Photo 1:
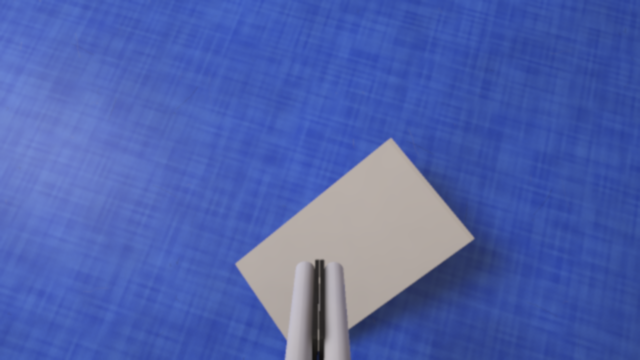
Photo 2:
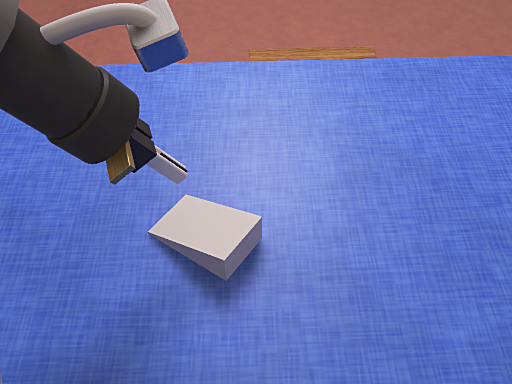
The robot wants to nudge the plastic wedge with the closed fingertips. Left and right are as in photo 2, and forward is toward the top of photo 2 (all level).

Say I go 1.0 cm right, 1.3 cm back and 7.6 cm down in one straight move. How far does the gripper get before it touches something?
About 6.1 cm
